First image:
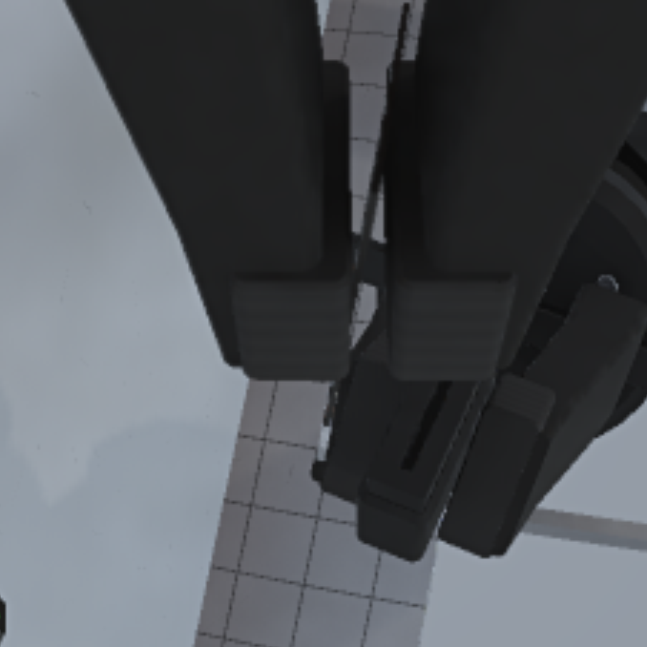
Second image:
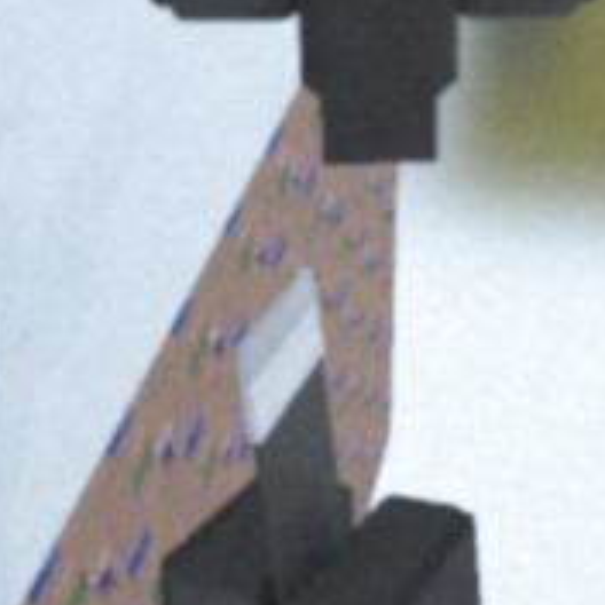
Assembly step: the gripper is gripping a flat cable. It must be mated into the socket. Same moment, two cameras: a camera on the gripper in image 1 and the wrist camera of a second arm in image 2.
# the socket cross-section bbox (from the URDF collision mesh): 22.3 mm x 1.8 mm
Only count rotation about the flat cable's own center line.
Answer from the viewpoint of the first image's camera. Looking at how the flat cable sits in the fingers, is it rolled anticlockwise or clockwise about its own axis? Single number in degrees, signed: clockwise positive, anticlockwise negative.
9.0

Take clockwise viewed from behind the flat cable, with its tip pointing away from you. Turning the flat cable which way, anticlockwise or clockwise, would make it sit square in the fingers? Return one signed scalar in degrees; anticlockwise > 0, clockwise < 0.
9.0

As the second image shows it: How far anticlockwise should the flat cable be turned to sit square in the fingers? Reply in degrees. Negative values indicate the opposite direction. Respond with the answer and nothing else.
-9.0

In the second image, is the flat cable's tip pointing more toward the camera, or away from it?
Toward

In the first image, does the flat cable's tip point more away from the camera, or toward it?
Away
